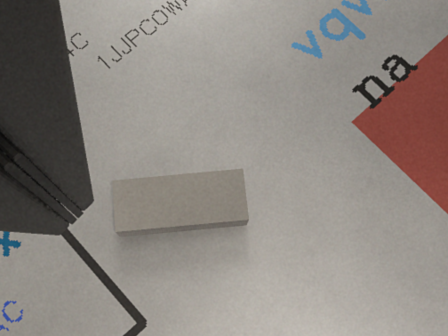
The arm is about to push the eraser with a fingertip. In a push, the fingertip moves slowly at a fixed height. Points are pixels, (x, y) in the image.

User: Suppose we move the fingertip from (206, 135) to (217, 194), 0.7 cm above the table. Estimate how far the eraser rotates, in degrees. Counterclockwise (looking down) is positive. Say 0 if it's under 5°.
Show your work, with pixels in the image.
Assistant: In the image, it goes mostly down.
The center of mass is at (180, 203).
The push's line passes right of the center of mass.
Pushing down, right of the center of mass, turns it clockwise.
Answer: -28
